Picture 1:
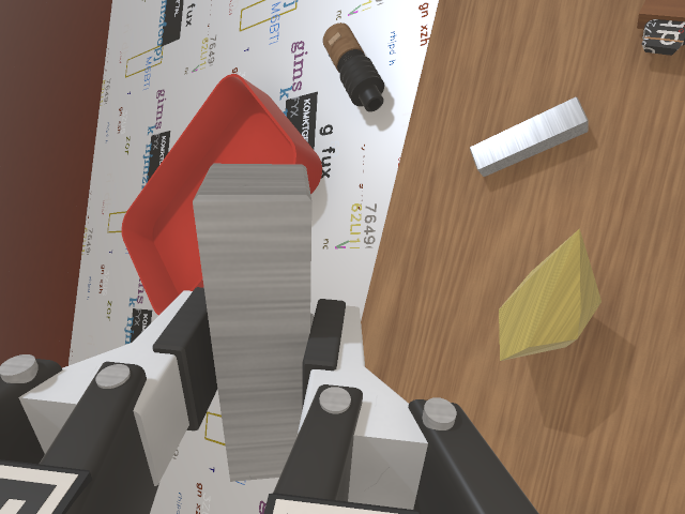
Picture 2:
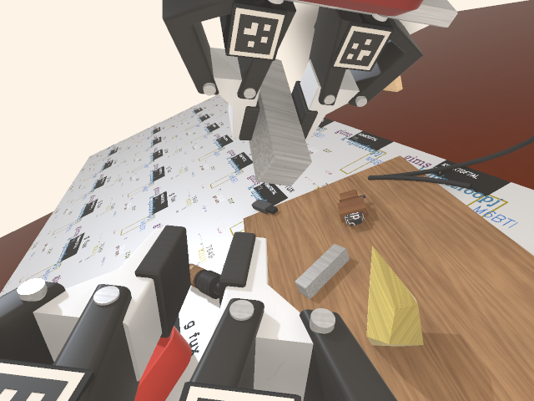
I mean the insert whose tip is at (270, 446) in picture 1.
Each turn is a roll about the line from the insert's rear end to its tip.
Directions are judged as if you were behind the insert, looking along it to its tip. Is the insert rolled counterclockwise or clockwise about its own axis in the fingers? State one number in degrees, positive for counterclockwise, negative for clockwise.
+12.5

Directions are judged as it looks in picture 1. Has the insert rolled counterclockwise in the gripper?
yes
